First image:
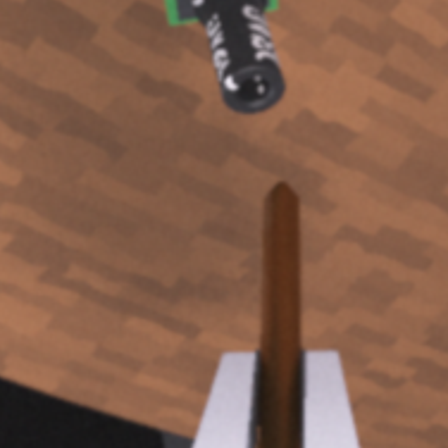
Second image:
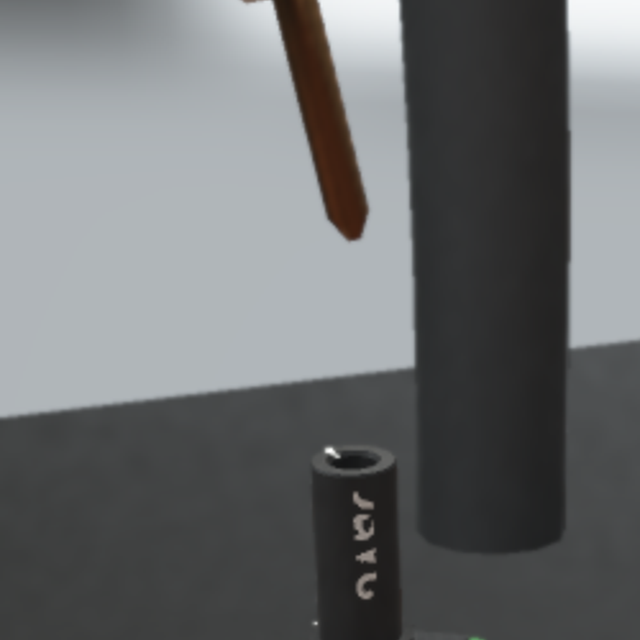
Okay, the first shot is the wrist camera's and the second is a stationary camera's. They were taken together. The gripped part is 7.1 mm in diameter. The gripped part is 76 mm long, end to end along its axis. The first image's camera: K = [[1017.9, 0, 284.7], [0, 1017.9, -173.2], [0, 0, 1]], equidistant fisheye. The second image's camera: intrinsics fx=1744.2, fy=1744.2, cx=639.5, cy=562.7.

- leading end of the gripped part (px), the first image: x=282, y=184
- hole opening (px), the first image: x=254, y=92
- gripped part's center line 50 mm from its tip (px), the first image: x=280, y=410
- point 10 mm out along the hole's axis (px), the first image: x=262, y=122
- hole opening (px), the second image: x=353, y=459
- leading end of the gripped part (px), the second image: x=354, y=239
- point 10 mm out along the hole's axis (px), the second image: x=350, y=403
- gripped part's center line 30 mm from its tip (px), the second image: x=308, y=54
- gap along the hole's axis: 35.8 mm
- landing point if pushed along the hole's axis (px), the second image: x=362, y=443
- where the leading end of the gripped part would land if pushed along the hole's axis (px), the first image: x=249, y=66

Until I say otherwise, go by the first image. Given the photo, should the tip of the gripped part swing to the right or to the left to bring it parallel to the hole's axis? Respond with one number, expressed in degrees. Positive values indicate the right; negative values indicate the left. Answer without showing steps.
-12

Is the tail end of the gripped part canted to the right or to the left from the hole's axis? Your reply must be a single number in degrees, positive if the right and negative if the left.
-12

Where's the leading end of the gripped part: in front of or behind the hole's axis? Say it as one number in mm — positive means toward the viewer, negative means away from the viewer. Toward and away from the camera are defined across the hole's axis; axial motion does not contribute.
7.9

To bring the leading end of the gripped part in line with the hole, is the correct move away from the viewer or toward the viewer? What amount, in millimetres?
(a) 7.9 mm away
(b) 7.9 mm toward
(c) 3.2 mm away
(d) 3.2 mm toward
a
